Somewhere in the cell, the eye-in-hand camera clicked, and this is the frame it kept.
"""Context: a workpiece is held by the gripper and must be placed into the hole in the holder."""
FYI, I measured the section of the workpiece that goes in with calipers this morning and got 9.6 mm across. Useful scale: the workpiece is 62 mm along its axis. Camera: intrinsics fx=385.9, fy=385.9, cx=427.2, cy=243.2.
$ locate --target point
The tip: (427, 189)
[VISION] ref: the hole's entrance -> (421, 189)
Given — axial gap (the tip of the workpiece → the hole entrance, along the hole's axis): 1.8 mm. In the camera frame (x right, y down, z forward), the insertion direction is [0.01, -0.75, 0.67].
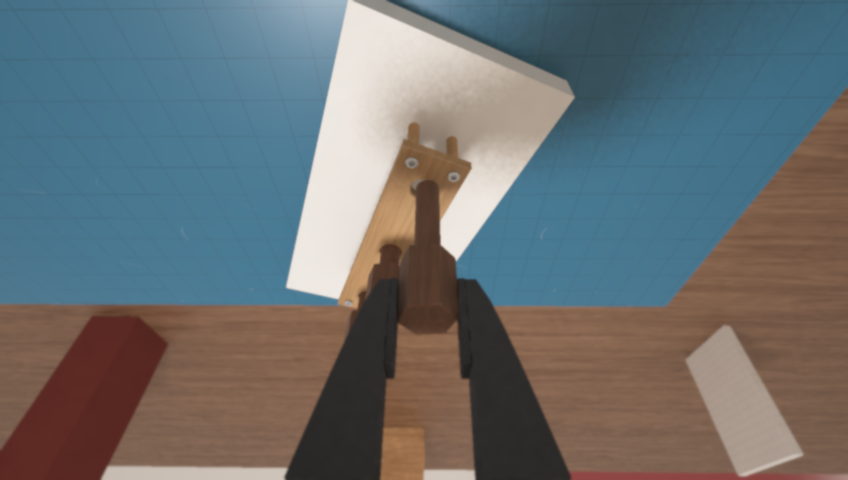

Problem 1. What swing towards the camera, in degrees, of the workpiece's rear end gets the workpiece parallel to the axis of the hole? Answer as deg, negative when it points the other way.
-1.1

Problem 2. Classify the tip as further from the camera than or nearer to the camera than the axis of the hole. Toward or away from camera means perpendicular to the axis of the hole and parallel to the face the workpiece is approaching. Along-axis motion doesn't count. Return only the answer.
nearer

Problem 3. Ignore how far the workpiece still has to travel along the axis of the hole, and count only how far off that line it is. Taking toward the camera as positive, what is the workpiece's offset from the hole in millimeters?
1.9 mm

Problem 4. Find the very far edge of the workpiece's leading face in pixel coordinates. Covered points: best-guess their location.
(427, 198)

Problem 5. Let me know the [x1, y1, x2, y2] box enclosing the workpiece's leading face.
[415, 179, 439, 198]

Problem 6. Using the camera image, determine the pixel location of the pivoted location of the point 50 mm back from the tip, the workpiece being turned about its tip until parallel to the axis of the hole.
(425, 289)

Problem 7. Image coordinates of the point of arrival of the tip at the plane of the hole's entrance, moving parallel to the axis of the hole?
(427, 186)
